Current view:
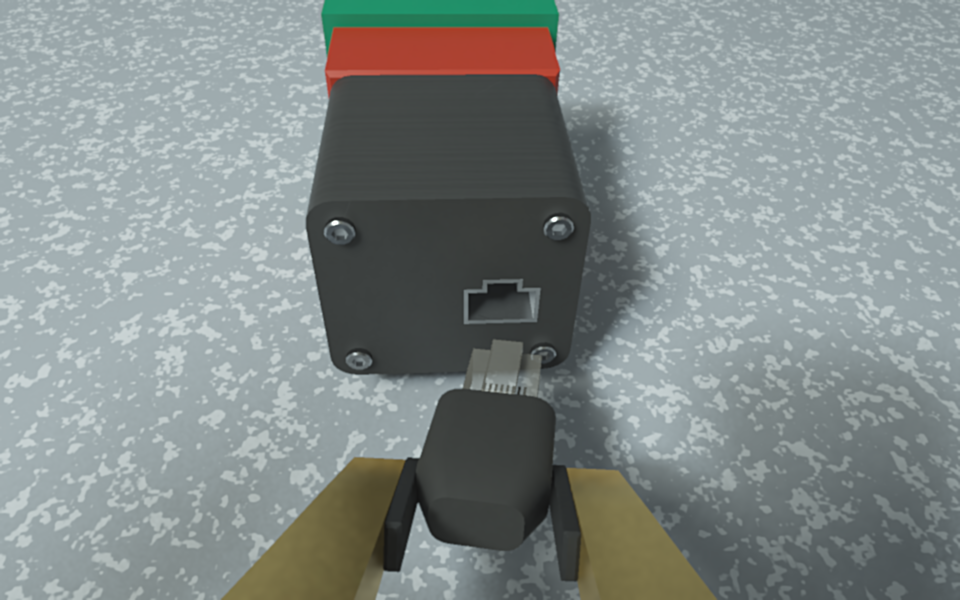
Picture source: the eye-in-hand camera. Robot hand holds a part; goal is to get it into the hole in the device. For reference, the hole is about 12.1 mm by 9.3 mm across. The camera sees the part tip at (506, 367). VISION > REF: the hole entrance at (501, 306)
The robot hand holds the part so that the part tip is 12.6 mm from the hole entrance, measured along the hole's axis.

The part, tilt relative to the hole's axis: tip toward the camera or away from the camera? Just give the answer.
away
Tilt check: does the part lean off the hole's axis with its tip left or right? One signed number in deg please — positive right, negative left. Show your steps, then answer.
Tip at (506, 367)
30 mm back along its center line: (482, 490)
If it were straight, that would be at (524, 530)
The difference has a component of 36.9 px left
At about 7.28 px/mm, that's 36.9 / 7.28 = 5.1 mm
Its rear end leans asin(5.1 / 30) = 10° that way, so its tip points right
Answer: 10
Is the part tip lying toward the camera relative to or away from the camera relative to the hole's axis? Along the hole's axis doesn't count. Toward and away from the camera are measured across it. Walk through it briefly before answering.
Tip at (506, 367), hole at (501, 306)
Gap along the axis ≈ 12.6 mm
Pushed straight in, it lands at (500, 315)
Its miss has a component of 9.1 px away from the camera
Scale that way ≈ 3.85 px/mm
Offset = 9.1 / 3.85 = 2.4 mm
Answer: away
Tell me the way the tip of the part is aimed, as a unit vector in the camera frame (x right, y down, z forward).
[0.13, -0.46, 0.88]
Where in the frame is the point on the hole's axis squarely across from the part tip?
(507, 358)
